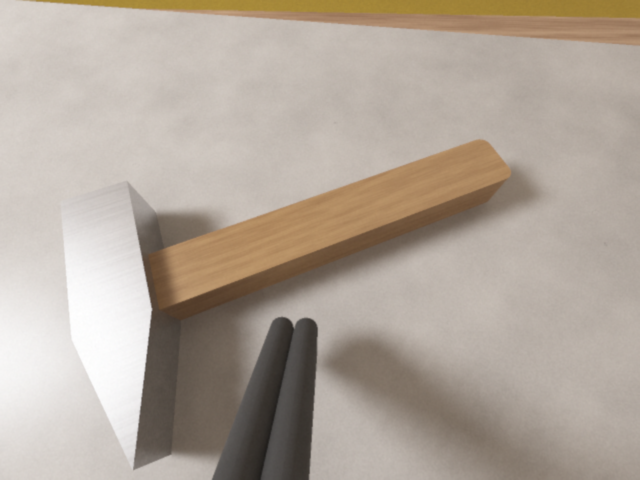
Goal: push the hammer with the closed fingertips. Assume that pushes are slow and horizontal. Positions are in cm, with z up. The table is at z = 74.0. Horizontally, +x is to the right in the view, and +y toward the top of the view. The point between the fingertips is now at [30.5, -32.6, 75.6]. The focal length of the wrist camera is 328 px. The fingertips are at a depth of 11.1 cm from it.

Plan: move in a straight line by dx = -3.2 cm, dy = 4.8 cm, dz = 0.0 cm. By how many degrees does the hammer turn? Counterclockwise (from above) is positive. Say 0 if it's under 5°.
39

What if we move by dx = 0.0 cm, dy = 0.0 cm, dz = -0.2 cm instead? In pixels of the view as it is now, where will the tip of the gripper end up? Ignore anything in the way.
[294, 340]
